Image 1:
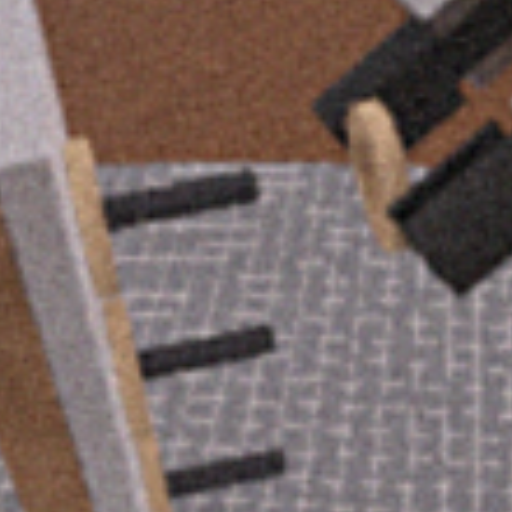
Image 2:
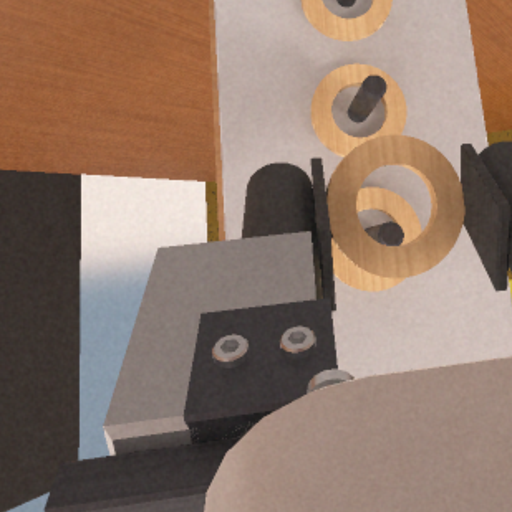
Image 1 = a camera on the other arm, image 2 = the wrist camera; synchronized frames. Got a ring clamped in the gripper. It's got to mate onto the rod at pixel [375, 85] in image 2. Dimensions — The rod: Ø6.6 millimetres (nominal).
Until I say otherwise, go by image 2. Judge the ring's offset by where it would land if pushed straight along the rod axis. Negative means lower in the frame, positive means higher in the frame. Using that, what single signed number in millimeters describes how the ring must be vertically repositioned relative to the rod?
+33 mm

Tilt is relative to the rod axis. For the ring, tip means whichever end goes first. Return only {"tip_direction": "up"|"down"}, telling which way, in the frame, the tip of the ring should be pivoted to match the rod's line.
{"tip_direction": "down"}

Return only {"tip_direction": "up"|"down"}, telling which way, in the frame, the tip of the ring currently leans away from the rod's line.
{"tip_direction": "up"}
